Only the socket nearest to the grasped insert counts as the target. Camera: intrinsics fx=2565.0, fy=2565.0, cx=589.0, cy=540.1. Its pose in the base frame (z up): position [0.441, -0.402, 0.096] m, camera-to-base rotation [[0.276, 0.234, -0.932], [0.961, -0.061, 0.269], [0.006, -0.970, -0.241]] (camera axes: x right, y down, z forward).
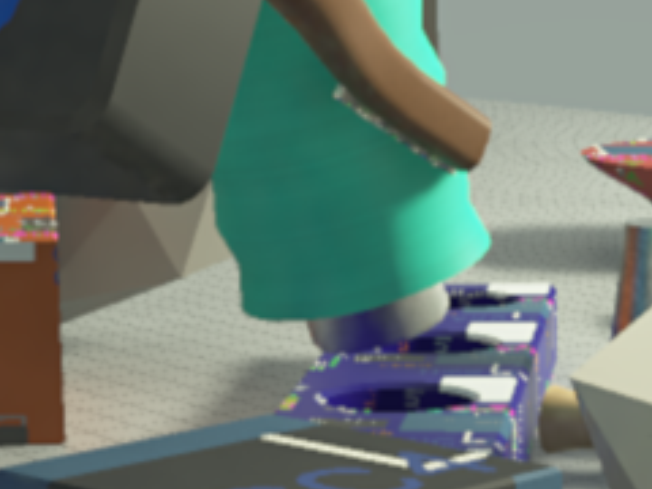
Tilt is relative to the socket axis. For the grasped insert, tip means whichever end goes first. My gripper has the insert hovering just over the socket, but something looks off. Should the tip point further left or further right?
Further left.
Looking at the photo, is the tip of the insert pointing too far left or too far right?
It's pointing too far right.
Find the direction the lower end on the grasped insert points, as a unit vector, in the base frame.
[-0.10, 0.28, -0.95]
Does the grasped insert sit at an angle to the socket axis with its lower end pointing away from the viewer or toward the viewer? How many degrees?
9° away
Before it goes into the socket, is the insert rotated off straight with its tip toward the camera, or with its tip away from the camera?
It's rotated with its tip away from the camera.
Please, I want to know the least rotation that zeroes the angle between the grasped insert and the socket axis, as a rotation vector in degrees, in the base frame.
[-17, -6, 0]
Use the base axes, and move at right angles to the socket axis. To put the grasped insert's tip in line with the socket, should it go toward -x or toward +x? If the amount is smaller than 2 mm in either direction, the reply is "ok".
-x
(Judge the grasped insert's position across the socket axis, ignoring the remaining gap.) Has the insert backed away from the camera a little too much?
No
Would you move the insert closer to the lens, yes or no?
No
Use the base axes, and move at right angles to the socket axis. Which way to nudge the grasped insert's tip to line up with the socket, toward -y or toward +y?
+y
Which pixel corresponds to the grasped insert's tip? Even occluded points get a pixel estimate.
[381, 326]
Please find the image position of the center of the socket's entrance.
[397, 396]
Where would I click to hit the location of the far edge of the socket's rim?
[397, 382]
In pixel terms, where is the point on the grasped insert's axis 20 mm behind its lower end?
[346, 207]
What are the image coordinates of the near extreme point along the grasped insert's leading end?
[384, 347]
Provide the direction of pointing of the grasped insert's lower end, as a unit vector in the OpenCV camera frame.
[0.24, 0.88, 0.40]
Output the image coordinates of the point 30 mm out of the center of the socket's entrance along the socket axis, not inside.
[395, 214]
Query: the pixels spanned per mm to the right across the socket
6.1
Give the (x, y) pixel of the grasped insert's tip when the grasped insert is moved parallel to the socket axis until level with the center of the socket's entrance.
[382, 415]
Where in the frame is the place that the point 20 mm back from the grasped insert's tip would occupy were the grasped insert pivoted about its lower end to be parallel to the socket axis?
[379, 199]
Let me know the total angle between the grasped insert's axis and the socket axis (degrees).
18
